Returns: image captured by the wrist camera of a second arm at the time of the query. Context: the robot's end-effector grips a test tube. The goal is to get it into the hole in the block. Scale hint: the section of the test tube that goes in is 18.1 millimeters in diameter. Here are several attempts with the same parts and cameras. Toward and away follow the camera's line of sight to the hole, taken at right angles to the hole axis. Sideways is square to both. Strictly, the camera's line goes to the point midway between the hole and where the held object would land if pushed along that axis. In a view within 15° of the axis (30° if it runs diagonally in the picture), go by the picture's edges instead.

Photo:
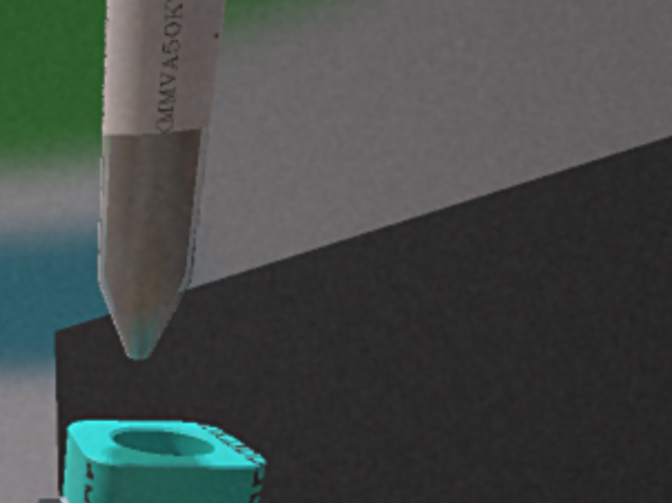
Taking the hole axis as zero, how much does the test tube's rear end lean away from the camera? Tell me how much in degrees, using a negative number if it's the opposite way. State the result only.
-15
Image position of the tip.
(138, 355)
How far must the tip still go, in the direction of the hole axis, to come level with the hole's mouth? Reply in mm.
17.8 mm

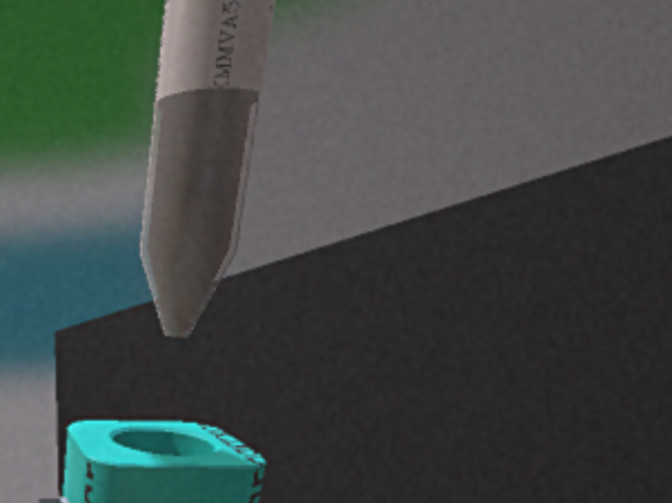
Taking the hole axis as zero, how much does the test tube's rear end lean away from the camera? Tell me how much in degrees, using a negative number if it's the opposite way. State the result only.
0
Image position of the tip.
(176, 335)
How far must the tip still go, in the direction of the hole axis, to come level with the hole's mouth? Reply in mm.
22.4 mm

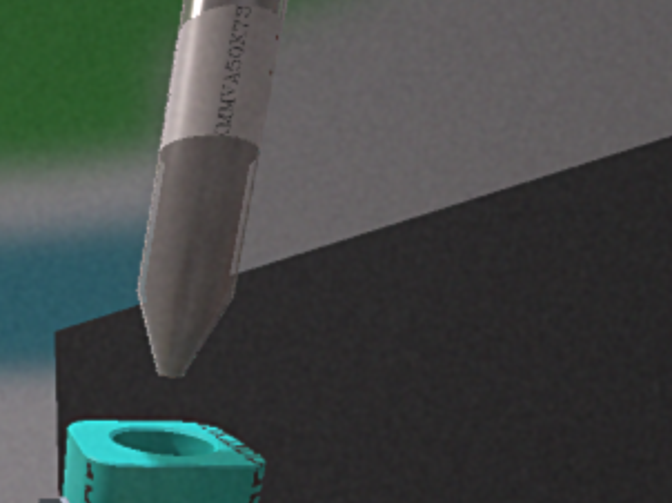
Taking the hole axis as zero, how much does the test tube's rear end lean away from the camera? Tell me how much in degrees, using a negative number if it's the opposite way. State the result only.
12
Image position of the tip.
(170, 376)
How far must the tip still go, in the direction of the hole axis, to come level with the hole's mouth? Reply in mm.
14.9 mm

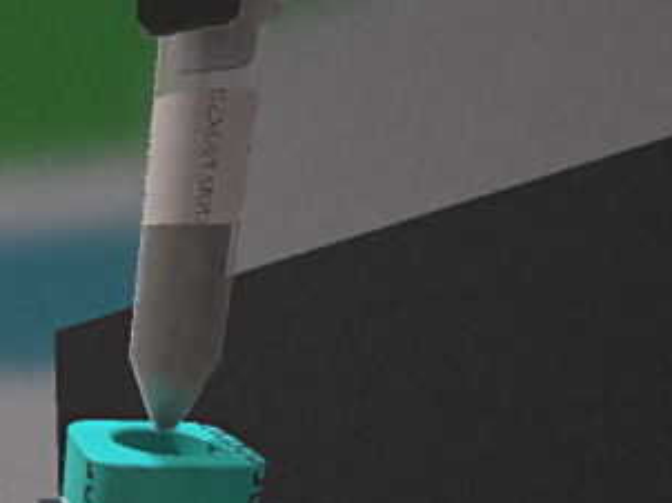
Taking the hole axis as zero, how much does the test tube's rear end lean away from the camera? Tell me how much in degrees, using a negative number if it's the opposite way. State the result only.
-2
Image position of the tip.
(164, 431)
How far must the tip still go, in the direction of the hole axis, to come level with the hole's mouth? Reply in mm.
1.4 mm

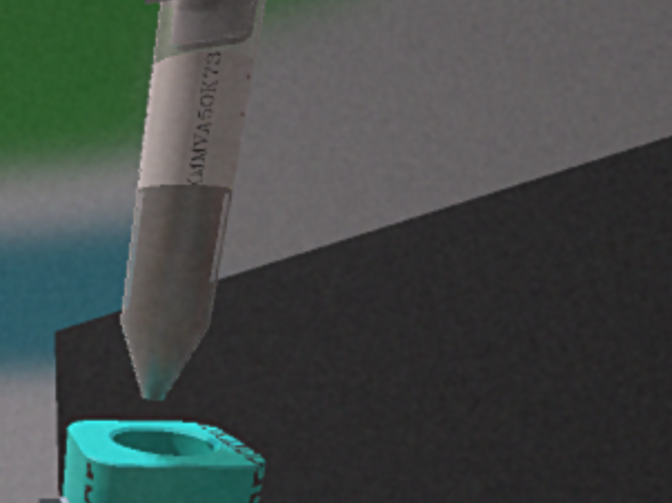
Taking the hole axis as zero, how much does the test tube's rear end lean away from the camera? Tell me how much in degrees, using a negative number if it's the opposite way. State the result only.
0
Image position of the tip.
(153, 398)
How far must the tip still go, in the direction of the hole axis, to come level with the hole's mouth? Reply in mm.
8.0 mm

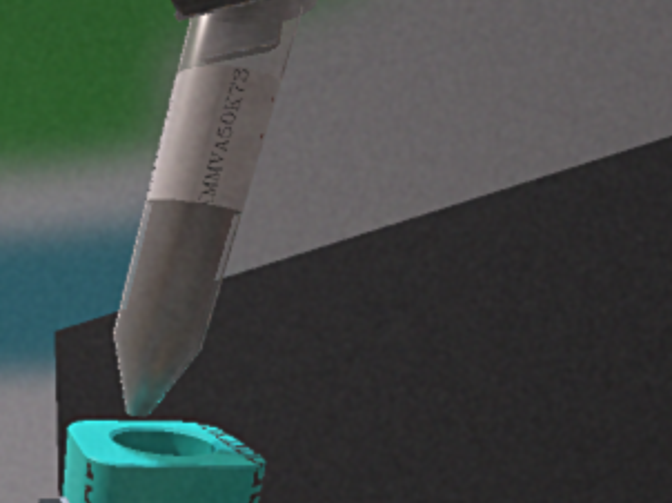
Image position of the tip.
(136, 414)
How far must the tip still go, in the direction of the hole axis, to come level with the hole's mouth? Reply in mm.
5.0 mm

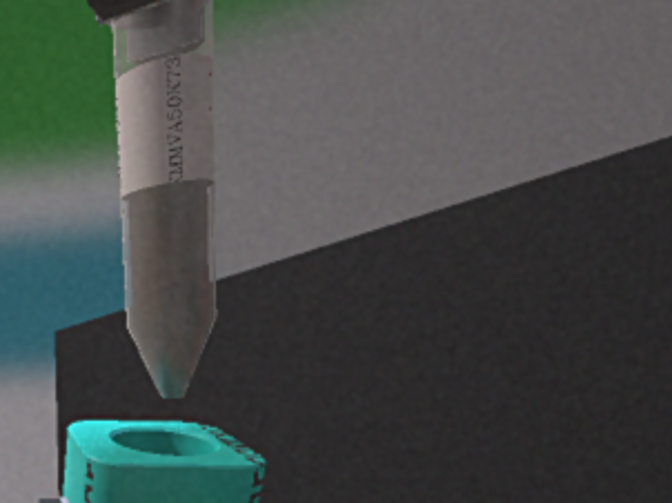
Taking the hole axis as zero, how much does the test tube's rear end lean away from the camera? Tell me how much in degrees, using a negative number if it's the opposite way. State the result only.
2
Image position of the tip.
(172, 397)
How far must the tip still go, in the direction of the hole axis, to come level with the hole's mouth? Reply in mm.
8.6 mm

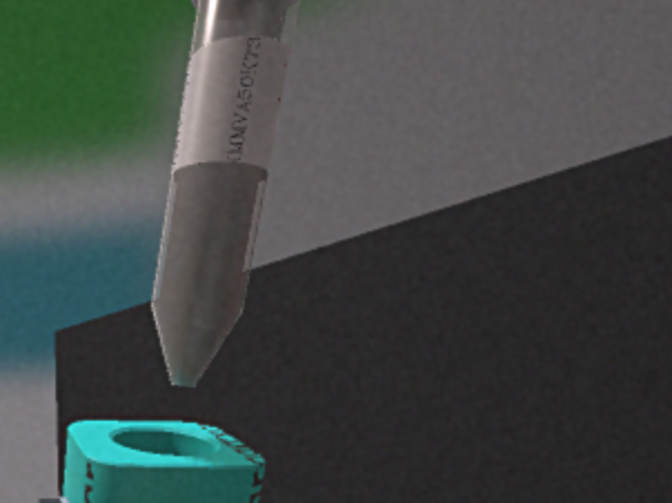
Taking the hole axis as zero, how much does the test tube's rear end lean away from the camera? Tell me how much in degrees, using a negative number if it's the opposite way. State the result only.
9
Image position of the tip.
(182, 386)
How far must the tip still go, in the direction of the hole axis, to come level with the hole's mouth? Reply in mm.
11.6 mm
